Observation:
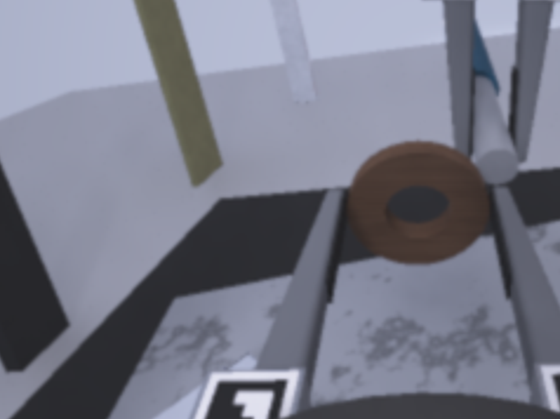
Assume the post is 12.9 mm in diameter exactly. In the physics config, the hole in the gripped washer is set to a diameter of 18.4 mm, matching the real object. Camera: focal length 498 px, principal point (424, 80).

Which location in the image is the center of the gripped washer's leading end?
(418, 198)
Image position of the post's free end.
(497, 167)
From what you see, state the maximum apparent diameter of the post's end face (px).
43 px
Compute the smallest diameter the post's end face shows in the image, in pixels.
35 px
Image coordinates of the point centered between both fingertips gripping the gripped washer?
(418, 198)
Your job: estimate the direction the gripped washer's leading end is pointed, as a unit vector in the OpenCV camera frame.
[-0.03, -0.43, 0.90]
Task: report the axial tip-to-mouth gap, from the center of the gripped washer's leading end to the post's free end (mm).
10.4 mm
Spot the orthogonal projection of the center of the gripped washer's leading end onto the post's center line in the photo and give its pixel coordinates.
(503, 188)
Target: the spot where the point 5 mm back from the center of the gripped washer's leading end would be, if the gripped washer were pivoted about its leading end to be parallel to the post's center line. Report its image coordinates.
(418, 209)
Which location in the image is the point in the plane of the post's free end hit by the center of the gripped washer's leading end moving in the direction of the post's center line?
(417, 176)
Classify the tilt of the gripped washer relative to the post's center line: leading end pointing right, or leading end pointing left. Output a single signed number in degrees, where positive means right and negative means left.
0
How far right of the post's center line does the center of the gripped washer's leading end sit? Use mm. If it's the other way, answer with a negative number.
-24.5
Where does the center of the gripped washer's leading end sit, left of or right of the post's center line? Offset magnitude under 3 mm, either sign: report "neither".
Left
